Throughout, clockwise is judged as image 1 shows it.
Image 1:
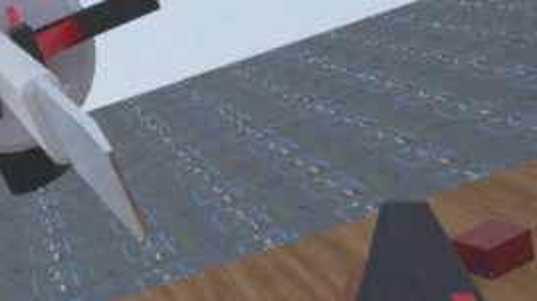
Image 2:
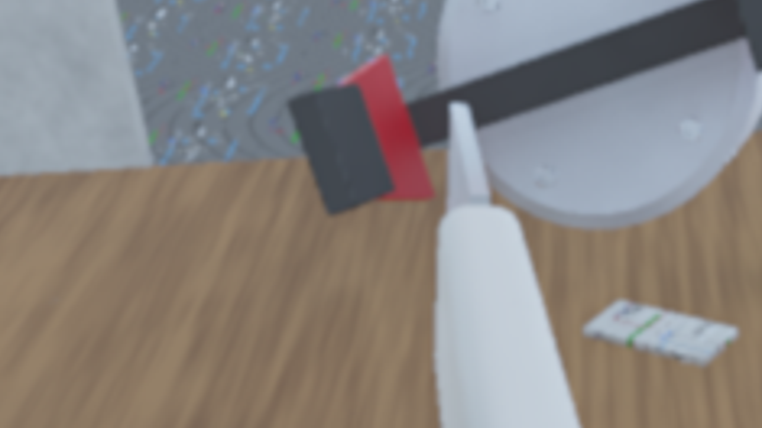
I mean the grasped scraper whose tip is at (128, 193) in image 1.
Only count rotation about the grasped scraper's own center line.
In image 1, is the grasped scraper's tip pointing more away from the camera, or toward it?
toward
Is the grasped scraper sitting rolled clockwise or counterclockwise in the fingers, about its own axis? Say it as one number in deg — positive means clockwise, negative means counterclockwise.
-4
